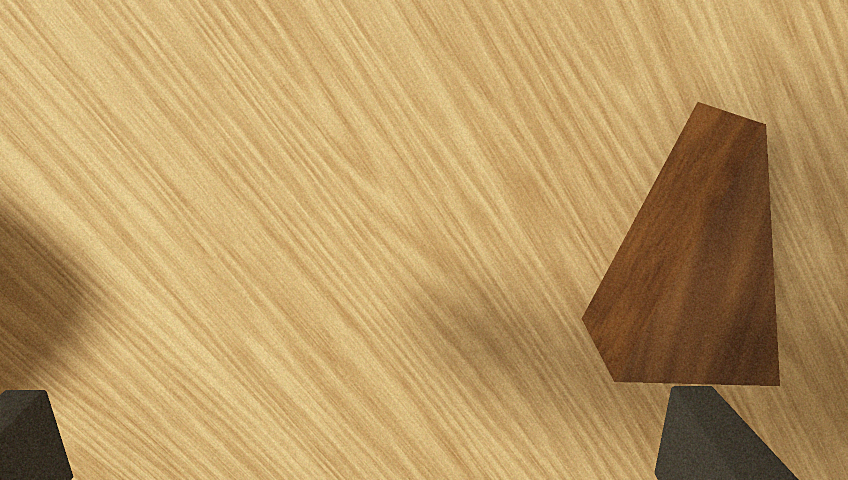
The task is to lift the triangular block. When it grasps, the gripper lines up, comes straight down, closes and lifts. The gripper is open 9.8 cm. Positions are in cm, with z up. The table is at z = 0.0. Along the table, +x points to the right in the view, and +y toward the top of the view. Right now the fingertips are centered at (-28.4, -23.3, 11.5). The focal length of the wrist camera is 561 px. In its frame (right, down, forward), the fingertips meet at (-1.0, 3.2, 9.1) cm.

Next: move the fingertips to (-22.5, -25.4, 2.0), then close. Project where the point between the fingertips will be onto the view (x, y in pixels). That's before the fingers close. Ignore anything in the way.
(568, 284)

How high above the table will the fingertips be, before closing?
2.0 cm

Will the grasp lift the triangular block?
No.

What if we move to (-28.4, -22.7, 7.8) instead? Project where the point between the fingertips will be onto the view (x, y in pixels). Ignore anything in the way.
(377, 292)

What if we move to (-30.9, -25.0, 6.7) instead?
(283, 355)
